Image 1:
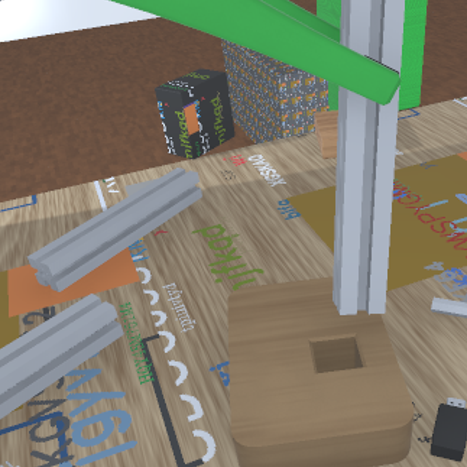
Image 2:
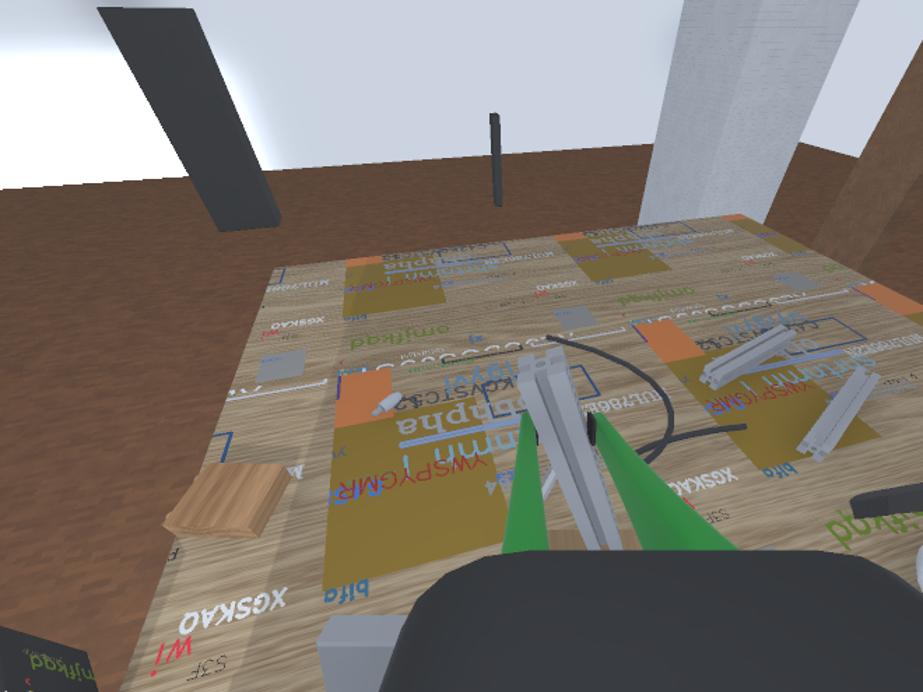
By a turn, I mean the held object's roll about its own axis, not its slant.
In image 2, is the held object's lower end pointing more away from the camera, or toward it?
away
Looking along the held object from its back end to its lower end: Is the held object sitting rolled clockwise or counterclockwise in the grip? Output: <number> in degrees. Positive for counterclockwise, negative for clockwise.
-1.1
